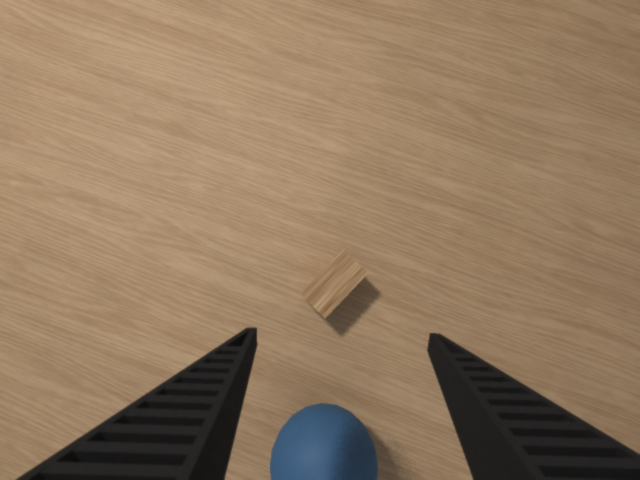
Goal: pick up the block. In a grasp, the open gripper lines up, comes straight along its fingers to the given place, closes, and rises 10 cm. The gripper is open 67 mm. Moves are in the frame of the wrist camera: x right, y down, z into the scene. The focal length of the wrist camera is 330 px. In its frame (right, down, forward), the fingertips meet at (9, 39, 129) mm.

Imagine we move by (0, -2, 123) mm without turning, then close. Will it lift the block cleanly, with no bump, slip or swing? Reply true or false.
true

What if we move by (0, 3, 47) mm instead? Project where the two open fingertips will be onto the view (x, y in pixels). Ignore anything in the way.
(273, 316) and (399, 320)

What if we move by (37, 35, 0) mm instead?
(351, 426) and (522, 432)
